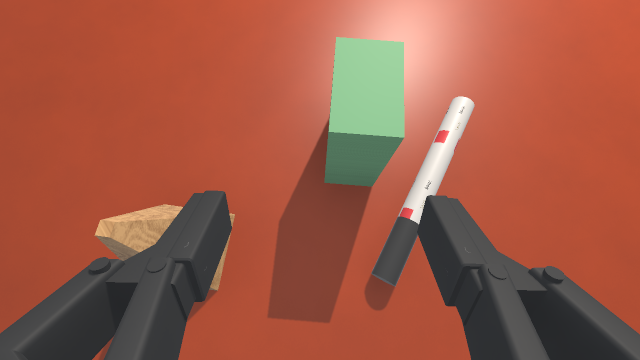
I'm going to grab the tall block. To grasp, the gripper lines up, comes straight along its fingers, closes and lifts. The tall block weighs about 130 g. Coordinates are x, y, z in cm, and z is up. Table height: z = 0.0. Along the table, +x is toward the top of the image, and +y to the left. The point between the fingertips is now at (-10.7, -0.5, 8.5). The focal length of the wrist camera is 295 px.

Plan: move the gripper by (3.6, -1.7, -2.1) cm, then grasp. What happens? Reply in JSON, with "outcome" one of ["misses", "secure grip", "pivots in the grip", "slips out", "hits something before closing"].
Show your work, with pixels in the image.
Open fingertips: (282, 147) and (433, 150)
Their height above the table: 6.3 cm
Way in: clear.
The fingers overlap it by 0.8 cm from their tips.
Width at the pads: 3.3 cm
Once gripped, the pads press on it head-on.
Weight: about 130 g
Center of mass: (357, 124)
The pads can hold that.
Answer: {"outcome": "secure grip"}

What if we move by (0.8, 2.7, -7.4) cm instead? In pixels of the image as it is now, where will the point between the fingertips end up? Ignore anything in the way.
(280, 223)

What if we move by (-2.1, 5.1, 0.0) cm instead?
(187, 270)
